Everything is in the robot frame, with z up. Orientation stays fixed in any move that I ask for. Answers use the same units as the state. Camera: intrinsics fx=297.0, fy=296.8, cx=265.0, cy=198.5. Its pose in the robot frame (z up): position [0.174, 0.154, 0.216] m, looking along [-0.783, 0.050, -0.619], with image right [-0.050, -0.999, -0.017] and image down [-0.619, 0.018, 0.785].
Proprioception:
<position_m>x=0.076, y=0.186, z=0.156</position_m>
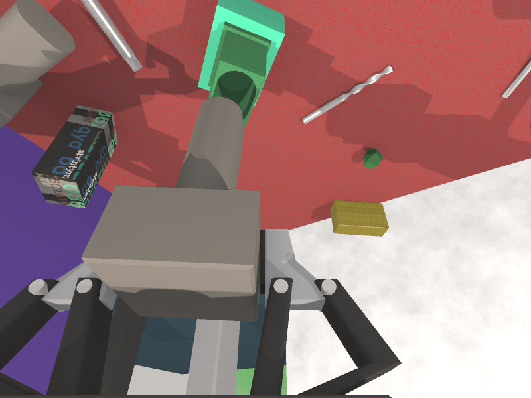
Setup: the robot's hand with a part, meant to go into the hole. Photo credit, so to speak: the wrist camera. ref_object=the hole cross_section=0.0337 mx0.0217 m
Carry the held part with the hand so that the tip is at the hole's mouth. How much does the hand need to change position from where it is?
x=0.002, y=-0.004, z=-0.020
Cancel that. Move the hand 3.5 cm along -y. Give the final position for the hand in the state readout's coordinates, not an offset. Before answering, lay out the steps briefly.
Now at x=0.076, y=0.186, z=0.156
Move by x=0.000, y=-0.035, z=0.000
x: 0.076 + 0.000 = 0.076
y: 0.186 - 0.035 = 0.151
z: 0.156 + 0.000 = 0.156
=> x=0.076, y=0.151, z=0.156
